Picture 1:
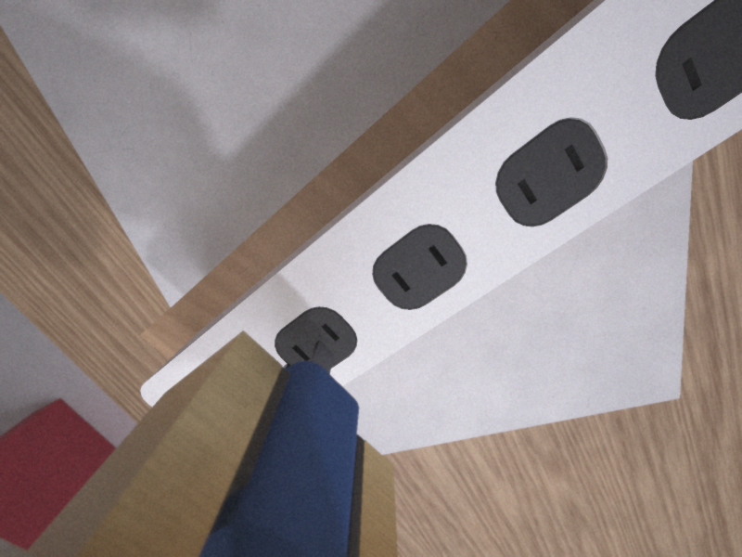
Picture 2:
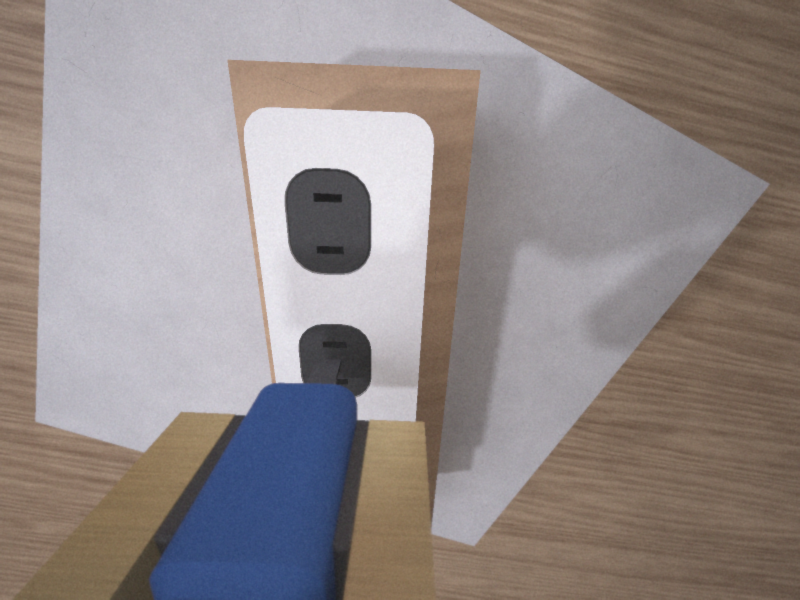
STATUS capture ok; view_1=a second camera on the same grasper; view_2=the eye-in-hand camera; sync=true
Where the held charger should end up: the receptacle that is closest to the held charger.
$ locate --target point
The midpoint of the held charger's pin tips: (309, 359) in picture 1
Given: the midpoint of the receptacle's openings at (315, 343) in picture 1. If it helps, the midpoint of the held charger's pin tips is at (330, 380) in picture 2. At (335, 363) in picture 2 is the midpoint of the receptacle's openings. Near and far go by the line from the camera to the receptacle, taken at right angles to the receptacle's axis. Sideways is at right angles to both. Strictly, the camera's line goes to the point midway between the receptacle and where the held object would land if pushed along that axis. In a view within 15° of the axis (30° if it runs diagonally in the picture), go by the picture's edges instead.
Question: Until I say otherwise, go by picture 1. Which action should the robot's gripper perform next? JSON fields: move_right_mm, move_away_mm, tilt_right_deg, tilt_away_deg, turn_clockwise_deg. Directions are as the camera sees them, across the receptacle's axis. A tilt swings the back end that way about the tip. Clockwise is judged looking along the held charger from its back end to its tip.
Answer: {"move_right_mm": 0.1, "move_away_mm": -0.1, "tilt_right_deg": 0, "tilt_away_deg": 0, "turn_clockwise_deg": 0}
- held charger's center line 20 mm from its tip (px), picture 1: (290, 412)
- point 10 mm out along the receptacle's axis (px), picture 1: (308, 362)
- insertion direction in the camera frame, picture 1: [0.04, -0.37, 0.93]
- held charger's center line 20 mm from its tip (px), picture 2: (312, 438)
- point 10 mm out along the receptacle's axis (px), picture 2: (329, 384)
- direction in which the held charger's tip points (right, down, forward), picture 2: [0.00, -0.39, 0.92]
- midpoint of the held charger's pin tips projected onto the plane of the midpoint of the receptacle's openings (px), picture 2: (335, 363)
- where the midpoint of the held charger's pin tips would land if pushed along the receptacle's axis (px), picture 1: (315, 343)
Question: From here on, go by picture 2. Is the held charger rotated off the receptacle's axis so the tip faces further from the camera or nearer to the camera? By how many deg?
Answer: 0.4° nearer
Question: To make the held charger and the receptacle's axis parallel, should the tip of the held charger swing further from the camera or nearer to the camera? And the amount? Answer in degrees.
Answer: 0.4° further
